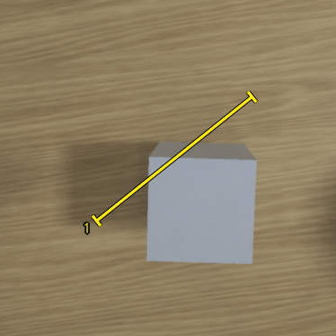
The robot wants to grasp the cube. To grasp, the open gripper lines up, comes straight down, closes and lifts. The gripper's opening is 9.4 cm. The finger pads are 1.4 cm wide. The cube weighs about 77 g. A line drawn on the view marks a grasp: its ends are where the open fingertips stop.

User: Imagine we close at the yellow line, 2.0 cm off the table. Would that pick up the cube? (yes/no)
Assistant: no
